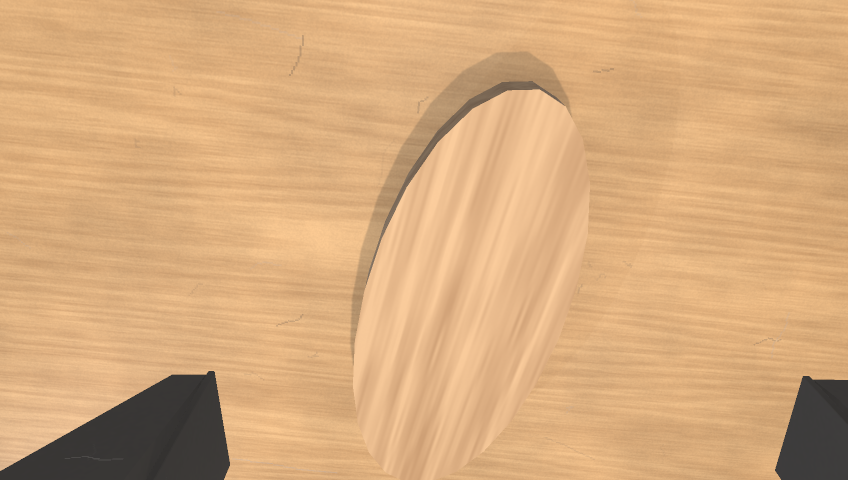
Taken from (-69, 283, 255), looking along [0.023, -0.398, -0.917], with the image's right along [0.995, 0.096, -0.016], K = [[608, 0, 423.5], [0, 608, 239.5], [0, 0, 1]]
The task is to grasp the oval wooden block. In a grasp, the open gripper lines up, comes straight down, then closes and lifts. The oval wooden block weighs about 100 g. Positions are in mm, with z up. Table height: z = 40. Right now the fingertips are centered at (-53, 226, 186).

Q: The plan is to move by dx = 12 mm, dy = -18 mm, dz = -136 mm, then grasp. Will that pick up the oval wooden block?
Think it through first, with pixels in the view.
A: Open fingertips: (379, 210) and (602, 211)
Their height above the table: 11 mm
Way in: clear.
The fingers overlap it by 6 mm from their tips.
Width at the pads: 72 mm
Once gripped, the pads press on it about 10° from head-on.
Weight: about 100 g
Center of mass: (462, 303), 40 mm horizontally from the middle of where it's gripped
The pads can hold that.
Answer: Yes

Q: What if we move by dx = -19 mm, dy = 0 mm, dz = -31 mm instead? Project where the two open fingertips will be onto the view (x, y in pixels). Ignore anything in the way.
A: (173, 301) and (599, 304)

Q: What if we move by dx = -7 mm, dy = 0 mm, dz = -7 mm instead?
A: (191, 382) and (715, 387)
